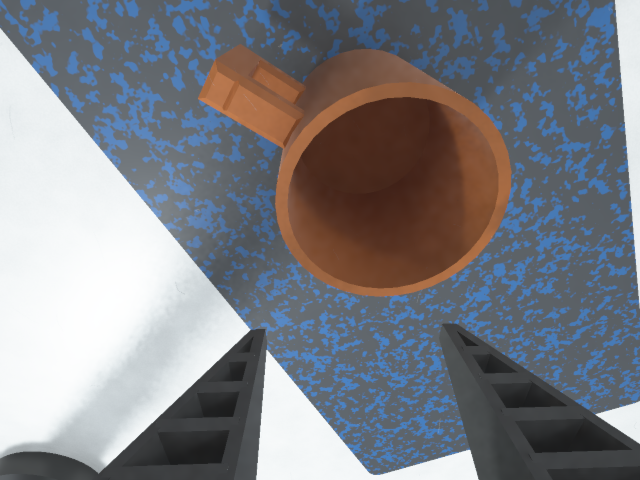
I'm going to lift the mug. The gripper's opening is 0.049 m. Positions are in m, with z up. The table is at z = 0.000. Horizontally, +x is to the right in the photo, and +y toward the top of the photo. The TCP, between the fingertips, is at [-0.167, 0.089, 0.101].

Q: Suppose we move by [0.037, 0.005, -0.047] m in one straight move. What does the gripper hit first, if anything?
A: The mug
